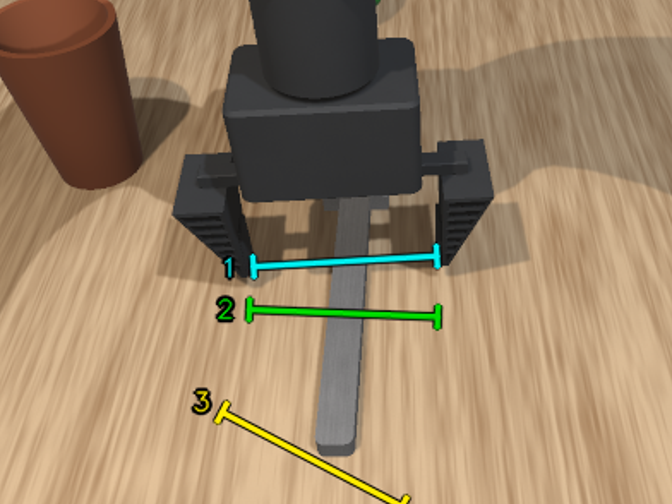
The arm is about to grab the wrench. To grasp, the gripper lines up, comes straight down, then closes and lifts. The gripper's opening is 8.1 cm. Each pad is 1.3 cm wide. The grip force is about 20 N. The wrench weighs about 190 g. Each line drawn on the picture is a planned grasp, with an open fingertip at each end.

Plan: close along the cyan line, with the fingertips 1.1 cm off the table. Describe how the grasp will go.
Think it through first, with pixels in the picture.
Open fingertips: (253, 266) and (436, 256)
Way in: clear.
Between the pads: nothing. They close 0.3 cm short of it.
Answer: The fingers miss it, and close on air.
